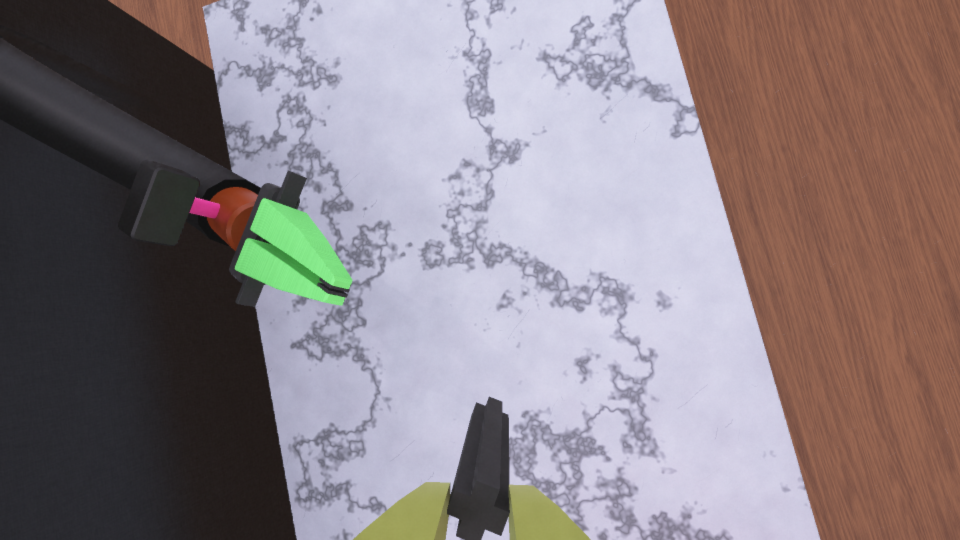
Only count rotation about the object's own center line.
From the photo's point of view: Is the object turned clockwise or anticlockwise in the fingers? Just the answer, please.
Clockwise

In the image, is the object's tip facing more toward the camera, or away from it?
Away

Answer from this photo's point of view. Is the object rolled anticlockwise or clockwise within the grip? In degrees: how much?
18.9° clockwise
